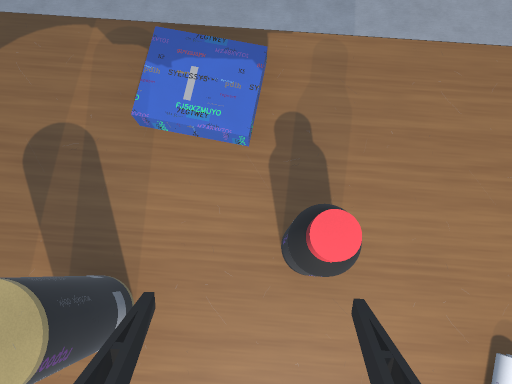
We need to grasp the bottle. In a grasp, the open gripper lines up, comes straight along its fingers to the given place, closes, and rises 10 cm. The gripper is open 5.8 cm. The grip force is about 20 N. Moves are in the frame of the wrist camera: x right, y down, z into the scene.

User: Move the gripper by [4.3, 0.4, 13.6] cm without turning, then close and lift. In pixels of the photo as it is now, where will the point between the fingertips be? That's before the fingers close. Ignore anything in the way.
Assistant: [322, 250]

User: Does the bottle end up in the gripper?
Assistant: Yes
